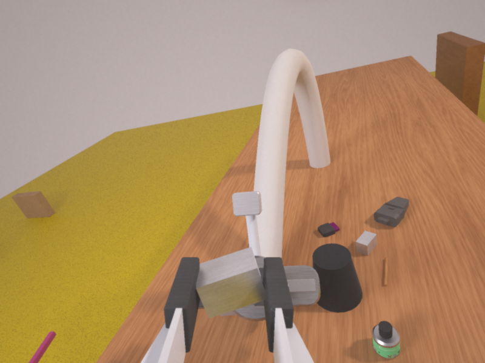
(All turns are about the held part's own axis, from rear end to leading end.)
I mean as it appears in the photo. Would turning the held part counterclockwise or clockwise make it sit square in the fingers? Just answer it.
clockwise
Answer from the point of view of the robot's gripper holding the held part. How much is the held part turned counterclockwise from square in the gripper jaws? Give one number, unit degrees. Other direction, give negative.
17
